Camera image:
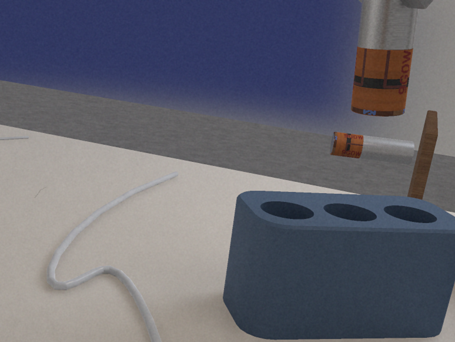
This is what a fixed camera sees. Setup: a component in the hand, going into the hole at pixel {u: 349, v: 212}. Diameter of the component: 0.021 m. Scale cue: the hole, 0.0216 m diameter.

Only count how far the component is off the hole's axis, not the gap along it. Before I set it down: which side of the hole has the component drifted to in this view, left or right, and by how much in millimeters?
Right, 2.5 millimeters

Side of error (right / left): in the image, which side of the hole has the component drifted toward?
Right

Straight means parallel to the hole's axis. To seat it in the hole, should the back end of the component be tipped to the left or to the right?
right

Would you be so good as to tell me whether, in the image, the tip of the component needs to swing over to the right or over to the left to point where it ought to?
It needs to swing 4.8° over to the left.

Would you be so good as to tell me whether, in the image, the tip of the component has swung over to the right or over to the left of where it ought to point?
It has swung 4.8° over to the right.

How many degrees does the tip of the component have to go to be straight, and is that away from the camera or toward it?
2.9°, toward the camera

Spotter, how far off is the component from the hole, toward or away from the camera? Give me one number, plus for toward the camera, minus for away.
-12.3 mm
